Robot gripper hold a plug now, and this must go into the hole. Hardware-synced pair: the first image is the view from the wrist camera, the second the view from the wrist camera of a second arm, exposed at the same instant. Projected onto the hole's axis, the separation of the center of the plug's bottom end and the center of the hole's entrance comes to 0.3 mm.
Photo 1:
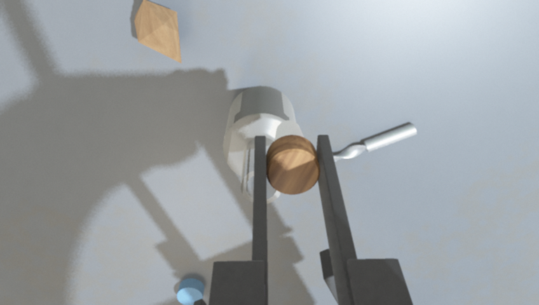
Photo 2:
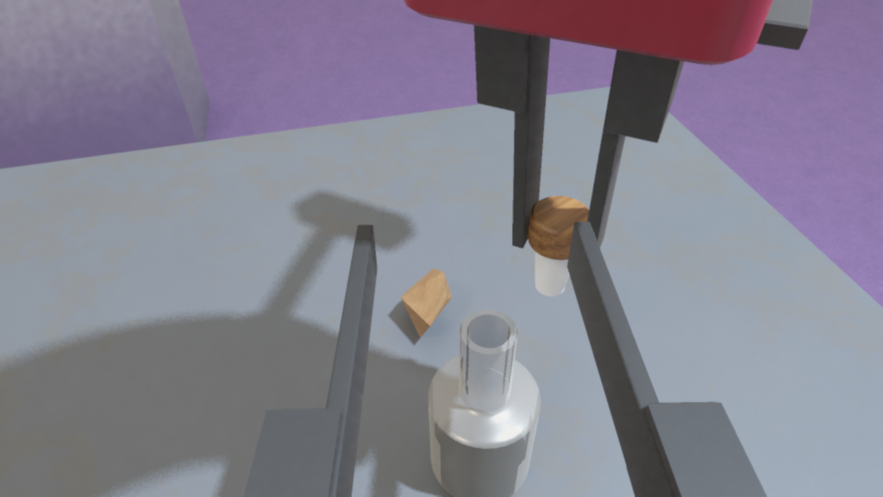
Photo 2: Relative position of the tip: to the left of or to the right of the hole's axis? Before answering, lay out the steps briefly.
Tip at (549, 285), hole at (488, 330)
Gap along the axis ≈ 0.3 mm
Pushed straight in, it lands at (549, 285)
Its miss has a component of 55.1 px to the right
Scale that way ≈ 2.5 px/mm
Offset = 55.1 / 2.5 = 22.0 mm
Final answer: Right
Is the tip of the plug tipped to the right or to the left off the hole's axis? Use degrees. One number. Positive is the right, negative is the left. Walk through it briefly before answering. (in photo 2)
Tip at (549, 285)
30 mm back along its center line: (558, 232)
If it were straight, that would be at (559, 231)
The difference has a component of 0.6 px to the left
At about 2.65 px/mm, that's 0.6 / 2.65 = 0.2 mm
Its back end leans asin(0.2 / 30) = 0° that way
Final answer: 0
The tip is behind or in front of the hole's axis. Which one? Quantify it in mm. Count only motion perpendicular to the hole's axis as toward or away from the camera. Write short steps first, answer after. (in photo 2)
Photo 2: tip at (549, 285), hole at (488, 330)
Photo 1: tip at (288, 131), hole at (261, 187)
Let g be the gap along the axis, d the offset away from photo 2's camera, and s the offset to the right in photo 2
s ≈ 22.1 mm
In photo 2 it looks 20.9 mm out along the axis: 0.64 g + 0.77 d - 0.06 s = 20.9
In photo 1 it looks -28.1 mm out along the axis: 0.54 g - 0.81 d - 0.23 s = -28.1
Solving: g = 0.3 mm, d = 28.6 mm
Final answer: Behind, 28.6 mm
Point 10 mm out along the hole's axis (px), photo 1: (261, 197)
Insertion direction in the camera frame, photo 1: [-0.01, -0.47, 0.88]
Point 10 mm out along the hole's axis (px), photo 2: (489, 313)
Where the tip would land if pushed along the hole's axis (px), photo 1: (288, 131)
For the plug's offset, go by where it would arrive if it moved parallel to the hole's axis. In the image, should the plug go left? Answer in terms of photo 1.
Yes
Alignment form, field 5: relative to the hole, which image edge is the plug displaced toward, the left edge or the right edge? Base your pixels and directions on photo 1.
Right edge
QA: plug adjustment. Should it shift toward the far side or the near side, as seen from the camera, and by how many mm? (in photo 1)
Far side, 32.7 mm
